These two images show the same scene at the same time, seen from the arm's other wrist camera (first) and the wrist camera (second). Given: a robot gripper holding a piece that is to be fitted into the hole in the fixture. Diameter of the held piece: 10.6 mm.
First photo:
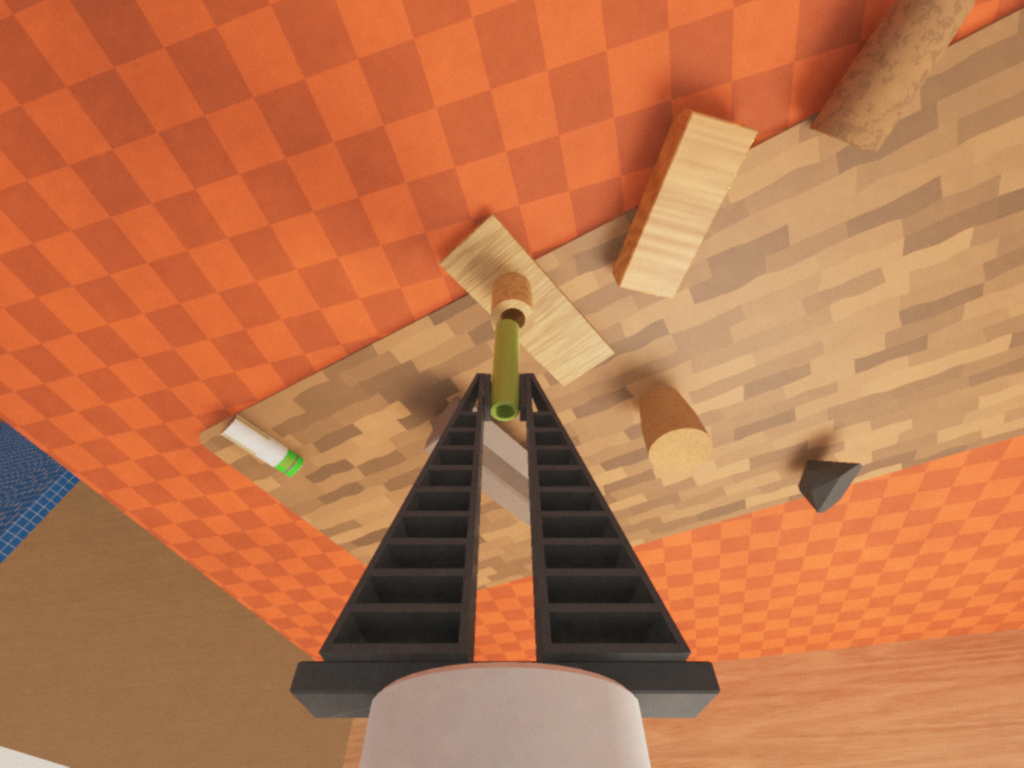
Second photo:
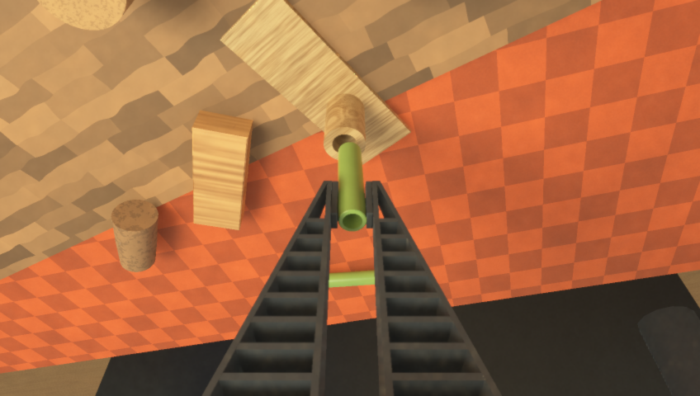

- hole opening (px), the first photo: (512, 319)
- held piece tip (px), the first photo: (507, 329)
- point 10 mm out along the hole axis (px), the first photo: (512, 331)
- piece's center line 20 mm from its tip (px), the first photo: (506, 359)
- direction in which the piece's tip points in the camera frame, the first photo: [0.02, -0.71, 0.71]
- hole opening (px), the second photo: (344, 144)
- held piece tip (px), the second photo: (349, 152)
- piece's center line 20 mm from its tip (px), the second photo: (350, 177)
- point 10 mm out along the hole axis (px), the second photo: (344, 157)
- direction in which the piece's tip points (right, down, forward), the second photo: [-0.02, -0.60, 0.80]
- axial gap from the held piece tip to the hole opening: 6.9 mm
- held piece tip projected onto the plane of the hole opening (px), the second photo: (349, 143)
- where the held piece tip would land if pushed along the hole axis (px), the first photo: (507, 321)
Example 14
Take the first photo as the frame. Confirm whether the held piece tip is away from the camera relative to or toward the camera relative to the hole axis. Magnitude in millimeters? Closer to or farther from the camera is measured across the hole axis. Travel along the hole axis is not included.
0.7 mm away
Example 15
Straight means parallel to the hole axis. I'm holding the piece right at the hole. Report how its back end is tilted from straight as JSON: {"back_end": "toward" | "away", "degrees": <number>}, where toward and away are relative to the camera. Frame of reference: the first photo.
{"back_end": "away", "degrees": 7}
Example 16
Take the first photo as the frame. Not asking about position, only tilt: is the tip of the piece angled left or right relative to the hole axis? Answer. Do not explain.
right
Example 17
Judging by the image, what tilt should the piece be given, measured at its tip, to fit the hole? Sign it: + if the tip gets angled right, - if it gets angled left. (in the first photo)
-2°
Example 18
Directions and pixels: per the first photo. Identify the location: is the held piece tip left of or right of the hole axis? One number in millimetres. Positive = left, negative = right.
2.4
